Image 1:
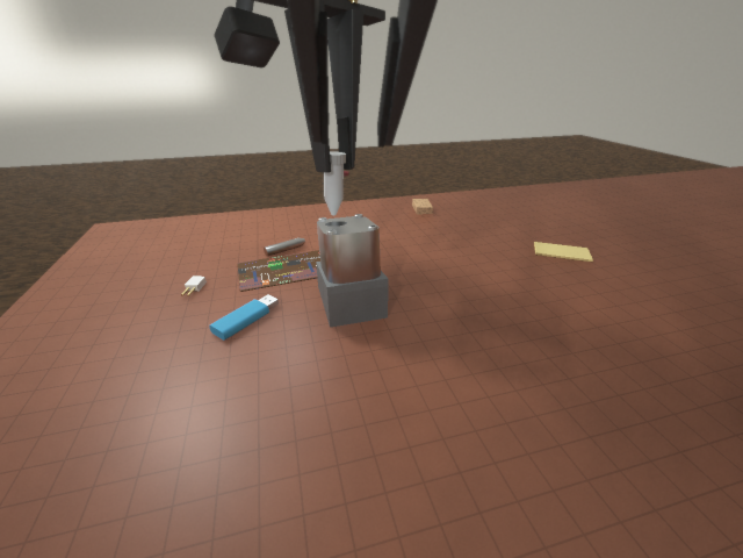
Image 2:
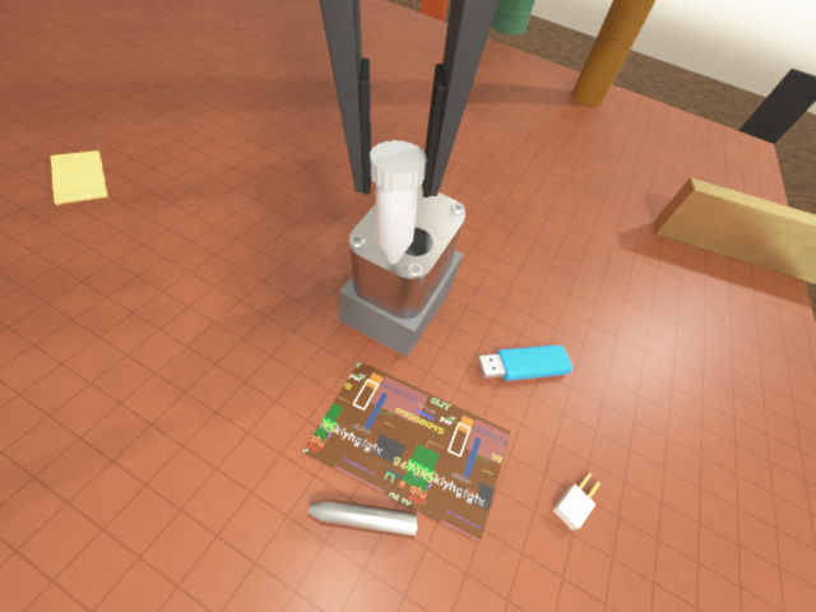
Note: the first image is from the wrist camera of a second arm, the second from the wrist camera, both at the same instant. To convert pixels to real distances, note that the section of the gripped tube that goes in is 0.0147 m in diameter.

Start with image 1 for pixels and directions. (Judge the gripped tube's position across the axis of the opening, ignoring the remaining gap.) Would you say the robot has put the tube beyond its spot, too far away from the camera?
Yes
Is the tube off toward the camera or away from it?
away
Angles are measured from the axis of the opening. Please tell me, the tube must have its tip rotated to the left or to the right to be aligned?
To the right.
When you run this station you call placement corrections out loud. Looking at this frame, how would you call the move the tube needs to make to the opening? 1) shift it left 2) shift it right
2
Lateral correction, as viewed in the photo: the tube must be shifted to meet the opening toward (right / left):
Right
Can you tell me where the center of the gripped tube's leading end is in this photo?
(333, 214)
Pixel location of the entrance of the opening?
(336, 223)
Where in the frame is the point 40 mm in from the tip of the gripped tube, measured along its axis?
(333, 162)
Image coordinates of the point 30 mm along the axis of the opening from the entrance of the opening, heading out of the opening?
(332, 182)
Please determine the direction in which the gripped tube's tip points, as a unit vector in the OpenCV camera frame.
[-0.04, 0.90, 0.43]
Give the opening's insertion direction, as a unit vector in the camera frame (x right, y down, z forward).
[0.05, 0.93, 0.36]
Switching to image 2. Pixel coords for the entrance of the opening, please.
(414, 241)
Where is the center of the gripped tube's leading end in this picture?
(393, 260)
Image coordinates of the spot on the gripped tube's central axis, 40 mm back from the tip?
(397, 174)
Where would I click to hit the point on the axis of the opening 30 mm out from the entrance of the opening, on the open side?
(421, 188)
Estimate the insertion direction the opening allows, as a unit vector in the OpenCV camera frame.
[-0.08, 0.46, 0.88]
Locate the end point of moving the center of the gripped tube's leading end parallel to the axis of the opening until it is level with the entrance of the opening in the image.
(393, 265)
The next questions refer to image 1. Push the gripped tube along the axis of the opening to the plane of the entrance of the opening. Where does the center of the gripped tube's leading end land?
(334, 219)
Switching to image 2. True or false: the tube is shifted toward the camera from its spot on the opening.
True
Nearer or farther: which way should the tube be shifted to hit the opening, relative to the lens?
Farther
